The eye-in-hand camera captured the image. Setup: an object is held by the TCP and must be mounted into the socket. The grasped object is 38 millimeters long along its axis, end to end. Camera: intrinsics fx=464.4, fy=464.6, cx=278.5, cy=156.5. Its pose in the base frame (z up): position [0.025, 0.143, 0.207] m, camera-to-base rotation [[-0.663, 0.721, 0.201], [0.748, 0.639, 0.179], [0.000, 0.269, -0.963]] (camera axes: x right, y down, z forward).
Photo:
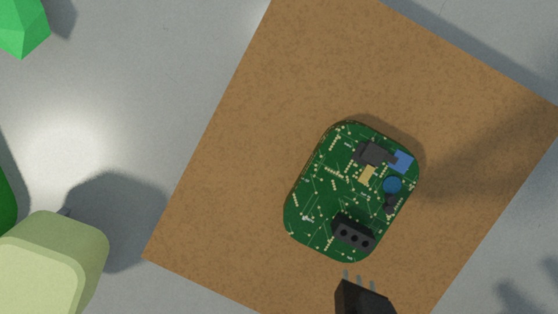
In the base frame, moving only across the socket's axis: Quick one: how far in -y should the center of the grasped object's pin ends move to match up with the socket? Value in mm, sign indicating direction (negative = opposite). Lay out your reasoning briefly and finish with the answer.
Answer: Move right ≈ 3.3 mm, along [-0.87, 0.49, 0.00]
Move away from the camera ≈ -0.7 mm, along [0.49, 0.87, 0.00]
y: 3.3 × 0.49 + -0.7 × 0.87 = 1.0 mm
Final answer: -1.0
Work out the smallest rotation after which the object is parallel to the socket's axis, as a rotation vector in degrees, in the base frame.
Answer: [-2, -5, 0]
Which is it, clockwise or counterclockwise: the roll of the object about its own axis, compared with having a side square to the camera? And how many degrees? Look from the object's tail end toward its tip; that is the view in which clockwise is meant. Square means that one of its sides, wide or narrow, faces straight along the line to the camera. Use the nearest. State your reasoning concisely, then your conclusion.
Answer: Across its tip, its midline runs from x=342, y=270 to x=374, y=283
Square to the camera, that would run from x=341, y=279 to x=376, y=275
So it's rolled about 33° clockwise
Final answer: clockwise, 33°
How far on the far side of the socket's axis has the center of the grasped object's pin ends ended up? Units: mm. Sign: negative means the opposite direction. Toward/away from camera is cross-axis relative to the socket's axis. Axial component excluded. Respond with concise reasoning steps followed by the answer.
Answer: Tip at x=358, y=277, socket at x=354, y=238
Gap along the axis ≈ 26.6 mm
Pushed straight in, it lands at x=347, y=242
Its miss has a component of 1.6 px away from the camera
Scale that way ≈ 2.28 px/mm
Offset = 1.6 / 2.28 = 0.7 mm
Final answer: 0.7
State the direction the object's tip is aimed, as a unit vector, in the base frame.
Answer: [-0.08, 0.04, -1.00]
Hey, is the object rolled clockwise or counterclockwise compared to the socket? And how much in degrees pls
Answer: counterclockwise, 5°
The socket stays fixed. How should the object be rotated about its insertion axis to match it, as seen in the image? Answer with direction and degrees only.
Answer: clockwise 5 degrees
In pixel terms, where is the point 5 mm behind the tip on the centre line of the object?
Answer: x=359, y=285
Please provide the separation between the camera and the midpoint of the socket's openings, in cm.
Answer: 19.1 cm
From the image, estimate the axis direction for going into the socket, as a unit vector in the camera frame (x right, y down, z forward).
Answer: [0.00, -0.27, 0.96]
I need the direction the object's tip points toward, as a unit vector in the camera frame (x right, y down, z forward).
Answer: [0.09, -0.30, 0.95]
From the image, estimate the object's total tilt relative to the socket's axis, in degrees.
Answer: 5°
